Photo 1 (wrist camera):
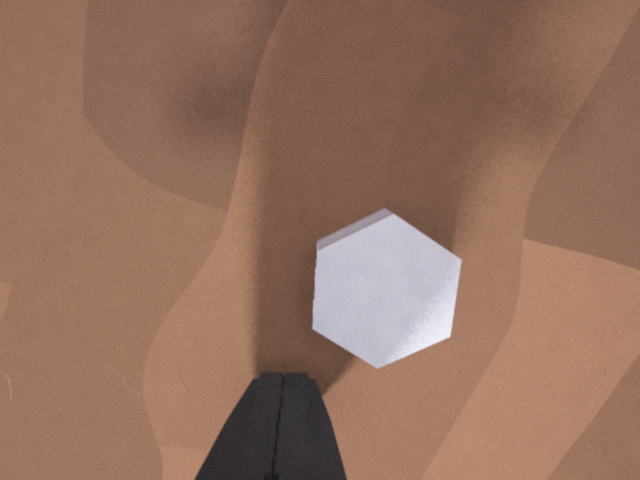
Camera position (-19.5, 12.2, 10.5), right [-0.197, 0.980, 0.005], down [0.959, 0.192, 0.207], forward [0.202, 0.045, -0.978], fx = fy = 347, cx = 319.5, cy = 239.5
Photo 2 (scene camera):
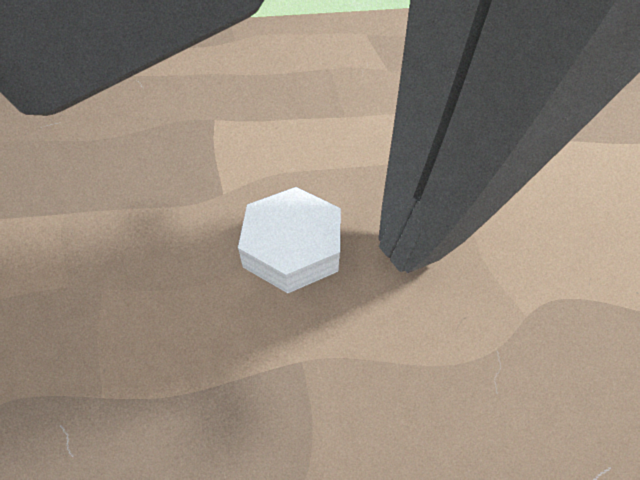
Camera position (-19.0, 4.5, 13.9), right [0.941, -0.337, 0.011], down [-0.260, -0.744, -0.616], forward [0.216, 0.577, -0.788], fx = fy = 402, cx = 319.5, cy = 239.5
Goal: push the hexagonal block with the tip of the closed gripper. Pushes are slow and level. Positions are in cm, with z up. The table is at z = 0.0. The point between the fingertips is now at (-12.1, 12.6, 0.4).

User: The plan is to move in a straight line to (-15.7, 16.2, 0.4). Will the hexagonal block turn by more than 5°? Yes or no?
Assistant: Yes
